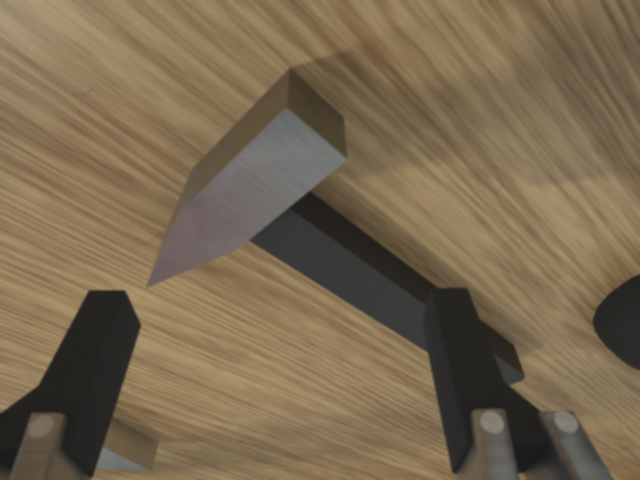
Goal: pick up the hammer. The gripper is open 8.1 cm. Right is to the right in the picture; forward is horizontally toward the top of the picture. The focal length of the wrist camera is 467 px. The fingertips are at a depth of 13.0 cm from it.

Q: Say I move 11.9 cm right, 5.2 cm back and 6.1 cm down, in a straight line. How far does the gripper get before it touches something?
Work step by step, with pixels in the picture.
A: Path of the gripper's tip: (280, 308) to (559, 266)
Height above the table: 5.2 cm to -0.9 cm
After 8.4 cm, a finger hits the hammer at (340, 293).
Answer: About 8.4 cm

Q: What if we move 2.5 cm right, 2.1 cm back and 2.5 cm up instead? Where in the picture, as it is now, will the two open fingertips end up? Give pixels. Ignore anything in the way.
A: (221, 431) and (521, 428)

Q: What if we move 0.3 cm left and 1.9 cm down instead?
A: (140, 259) and (404, 257)

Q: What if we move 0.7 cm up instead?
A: (126, 330) and (430, 328)
